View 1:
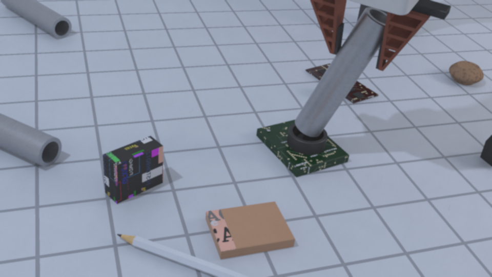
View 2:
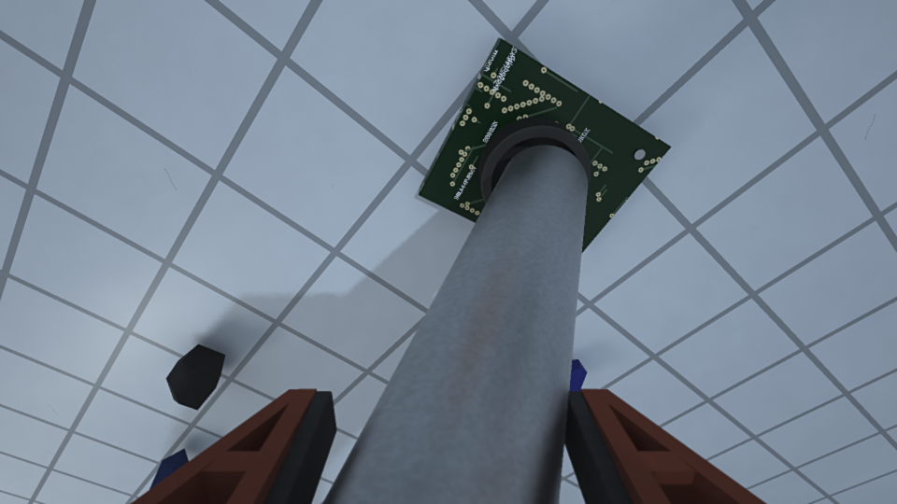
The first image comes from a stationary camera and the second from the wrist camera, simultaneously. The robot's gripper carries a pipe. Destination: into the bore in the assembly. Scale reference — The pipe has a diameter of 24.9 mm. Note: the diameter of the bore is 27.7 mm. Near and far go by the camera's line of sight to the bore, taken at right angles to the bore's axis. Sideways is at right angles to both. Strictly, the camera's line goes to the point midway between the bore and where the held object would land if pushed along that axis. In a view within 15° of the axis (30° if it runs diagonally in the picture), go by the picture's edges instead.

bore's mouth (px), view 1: [308, 132]
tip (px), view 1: [307, 126]
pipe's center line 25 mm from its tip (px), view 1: [321, 105]
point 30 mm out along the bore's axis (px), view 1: [313, 102]
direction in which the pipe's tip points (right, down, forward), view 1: [-0.39, 0.69, 0.61]
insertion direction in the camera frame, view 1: [-0.09, 0.82, 0.56]
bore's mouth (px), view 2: [535, 182]
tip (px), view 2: [543, 186]
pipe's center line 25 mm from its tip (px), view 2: [530, 227]
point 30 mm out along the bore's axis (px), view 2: [559, 226]
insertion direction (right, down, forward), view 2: [0.00, -0.52, 0.86]
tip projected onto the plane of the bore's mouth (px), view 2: [539, 179]
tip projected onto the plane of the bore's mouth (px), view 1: [306, 132]
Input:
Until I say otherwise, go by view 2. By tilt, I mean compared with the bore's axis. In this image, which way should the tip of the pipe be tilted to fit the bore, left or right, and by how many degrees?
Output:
Left, 18 degrees
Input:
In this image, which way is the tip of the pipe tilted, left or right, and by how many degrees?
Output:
Right, 18 degrees
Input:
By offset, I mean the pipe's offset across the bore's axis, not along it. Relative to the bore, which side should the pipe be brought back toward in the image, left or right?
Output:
Left
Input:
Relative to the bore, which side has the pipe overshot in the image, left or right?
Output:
Right
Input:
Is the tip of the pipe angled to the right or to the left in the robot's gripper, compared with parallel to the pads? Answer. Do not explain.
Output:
right
